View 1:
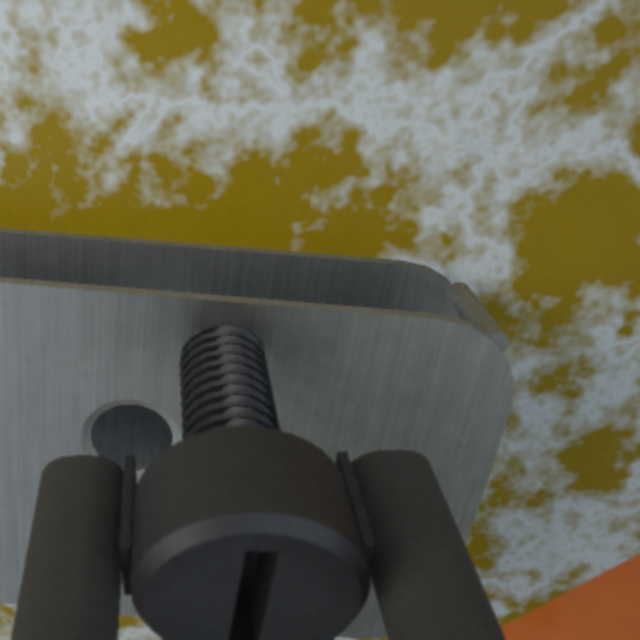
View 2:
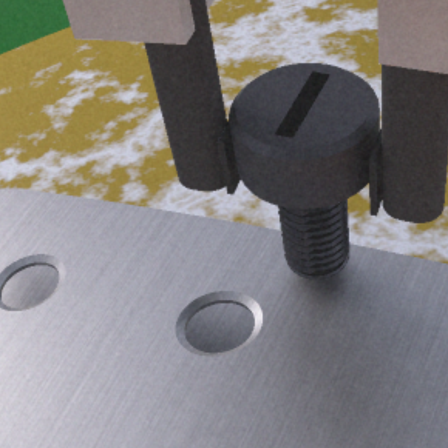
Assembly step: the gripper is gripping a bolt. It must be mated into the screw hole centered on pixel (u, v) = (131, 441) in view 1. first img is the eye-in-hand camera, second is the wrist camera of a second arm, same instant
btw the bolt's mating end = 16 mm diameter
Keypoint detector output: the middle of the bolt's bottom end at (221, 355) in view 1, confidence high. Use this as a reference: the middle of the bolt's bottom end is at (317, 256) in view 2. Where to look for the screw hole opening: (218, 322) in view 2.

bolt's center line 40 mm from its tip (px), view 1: (243, 540)
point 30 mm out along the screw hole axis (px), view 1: (115, 559)
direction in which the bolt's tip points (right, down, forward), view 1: [0.01, -0.52, 0.86]
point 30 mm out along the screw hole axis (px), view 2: (195, 227)
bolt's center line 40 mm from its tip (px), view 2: (306, 136)
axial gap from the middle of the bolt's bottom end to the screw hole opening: 3.2 mm
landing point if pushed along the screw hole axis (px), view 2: (318, 265)
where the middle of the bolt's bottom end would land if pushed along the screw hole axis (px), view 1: (221, 346)
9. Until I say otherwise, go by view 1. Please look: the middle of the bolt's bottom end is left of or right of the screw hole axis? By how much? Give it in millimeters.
right, 16.6 mm
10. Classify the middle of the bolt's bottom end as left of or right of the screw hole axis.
right
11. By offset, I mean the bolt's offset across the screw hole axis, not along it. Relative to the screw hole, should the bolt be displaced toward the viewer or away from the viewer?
Away from the viewer
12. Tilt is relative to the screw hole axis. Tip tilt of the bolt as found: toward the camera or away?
As found, the tip is tilted 7° toward the camera.
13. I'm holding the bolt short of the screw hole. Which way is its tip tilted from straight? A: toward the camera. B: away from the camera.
A
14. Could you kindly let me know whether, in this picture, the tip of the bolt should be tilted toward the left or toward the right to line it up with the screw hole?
The tip should be tilted toward the right.
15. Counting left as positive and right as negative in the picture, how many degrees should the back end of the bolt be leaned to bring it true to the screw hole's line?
3°
